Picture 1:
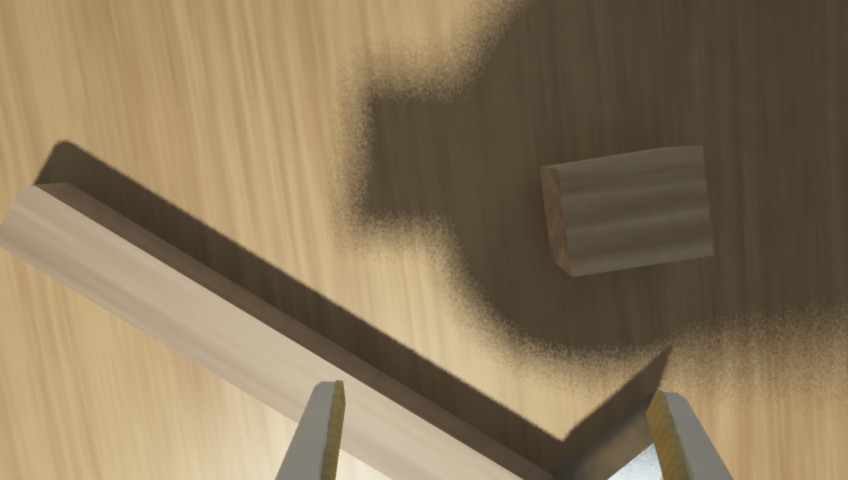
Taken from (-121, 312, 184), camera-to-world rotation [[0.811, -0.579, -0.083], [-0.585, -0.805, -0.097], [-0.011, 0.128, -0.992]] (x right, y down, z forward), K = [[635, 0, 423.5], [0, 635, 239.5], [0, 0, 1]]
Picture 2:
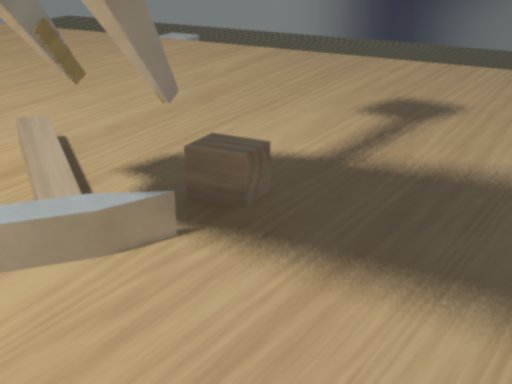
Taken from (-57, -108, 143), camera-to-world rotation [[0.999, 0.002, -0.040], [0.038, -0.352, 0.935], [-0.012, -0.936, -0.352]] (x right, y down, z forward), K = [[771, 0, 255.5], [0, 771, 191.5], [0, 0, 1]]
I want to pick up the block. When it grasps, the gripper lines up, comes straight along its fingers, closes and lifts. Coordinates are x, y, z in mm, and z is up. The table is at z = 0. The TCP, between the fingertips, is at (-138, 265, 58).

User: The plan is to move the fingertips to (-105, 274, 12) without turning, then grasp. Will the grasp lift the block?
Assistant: No

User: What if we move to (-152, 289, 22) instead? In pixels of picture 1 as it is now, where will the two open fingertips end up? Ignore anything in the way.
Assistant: (264, 298) and (506, 305)
